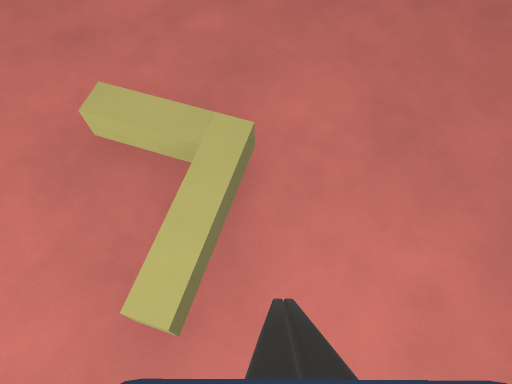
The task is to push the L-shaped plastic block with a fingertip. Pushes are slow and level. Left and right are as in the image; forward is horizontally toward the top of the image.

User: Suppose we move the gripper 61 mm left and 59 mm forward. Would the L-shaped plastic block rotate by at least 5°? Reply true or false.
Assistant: true
